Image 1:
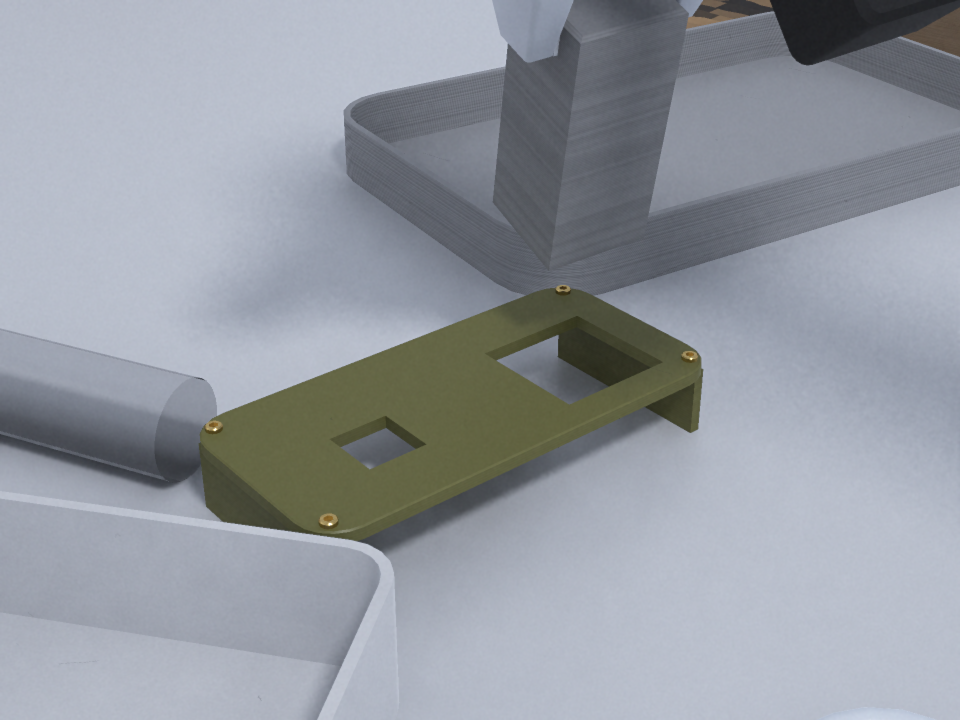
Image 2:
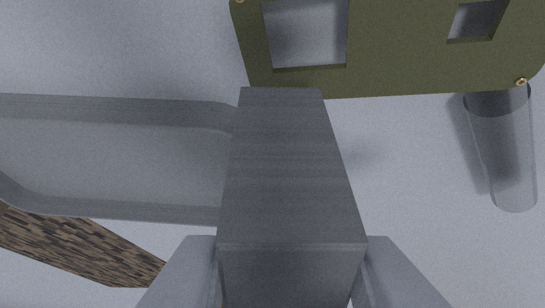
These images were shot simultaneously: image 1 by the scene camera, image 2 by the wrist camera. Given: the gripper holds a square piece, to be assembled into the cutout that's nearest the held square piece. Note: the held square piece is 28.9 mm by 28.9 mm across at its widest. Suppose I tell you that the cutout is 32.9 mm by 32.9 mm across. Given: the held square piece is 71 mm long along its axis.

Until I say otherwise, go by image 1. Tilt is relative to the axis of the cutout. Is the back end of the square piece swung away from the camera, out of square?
No
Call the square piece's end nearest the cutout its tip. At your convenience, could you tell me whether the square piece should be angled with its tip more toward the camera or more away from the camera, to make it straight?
Toward
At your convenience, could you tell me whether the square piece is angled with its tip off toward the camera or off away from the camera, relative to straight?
Away
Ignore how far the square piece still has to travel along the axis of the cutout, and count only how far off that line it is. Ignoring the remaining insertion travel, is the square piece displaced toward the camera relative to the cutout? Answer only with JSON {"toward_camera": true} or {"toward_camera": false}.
{"toward_camera": false}
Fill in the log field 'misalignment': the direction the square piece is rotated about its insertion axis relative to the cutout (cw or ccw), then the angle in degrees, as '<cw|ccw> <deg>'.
cw 10
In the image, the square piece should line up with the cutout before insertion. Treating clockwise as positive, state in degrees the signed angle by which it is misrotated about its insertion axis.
+10°
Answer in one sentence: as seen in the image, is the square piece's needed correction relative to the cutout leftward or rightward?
Its needed correction is rightward.
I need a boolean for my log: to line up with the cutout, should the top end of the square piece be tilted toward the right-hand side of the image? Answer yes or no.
no
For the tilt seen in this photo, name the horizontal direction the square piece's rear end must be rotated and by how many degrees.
Left, 5°
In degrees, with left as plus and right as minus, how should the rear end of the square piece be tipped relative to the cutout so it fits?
+5°
